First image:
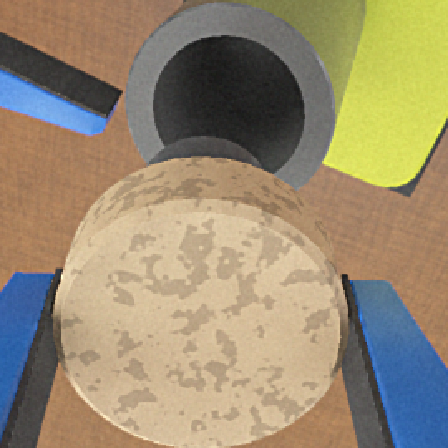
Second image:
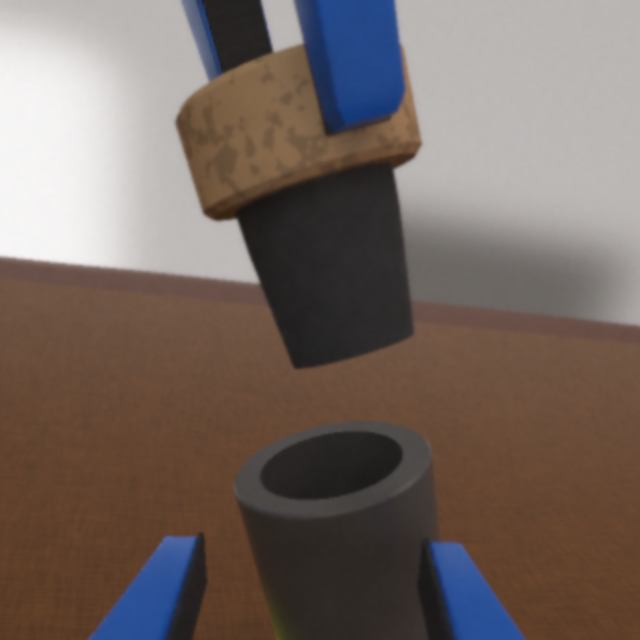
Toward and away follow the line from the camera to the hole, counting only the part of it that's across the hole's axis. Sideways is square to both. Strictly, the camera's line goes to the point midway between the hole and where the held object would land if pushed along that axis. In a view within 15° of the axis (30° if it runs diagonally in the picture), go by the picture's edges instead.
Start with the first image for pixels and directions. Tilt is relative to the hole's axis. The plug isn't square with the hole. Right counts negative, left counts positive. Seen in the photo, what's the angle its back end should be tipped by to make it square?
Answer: 11°
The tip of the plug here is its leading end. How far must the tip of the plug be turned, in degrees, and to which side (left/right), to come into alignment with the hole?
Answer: 11 degrees, right
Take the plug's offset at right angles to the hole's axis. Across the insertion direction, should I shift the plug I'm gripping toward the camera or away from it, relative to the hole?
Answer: I should shift it toward the camera.
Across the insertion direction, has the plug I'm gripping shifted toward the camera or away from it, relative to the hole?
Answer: It has shifted away from the camera.
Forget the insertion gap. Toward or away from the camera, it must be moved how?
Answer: Toward the camera
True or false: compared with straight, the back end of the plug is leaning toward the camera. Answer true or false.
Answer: true
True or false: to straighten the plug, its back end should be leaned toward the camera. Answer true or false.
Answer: false
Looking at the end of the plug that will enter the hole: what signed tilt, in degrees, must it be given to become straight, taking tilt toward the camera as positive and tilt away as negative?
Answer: 6°
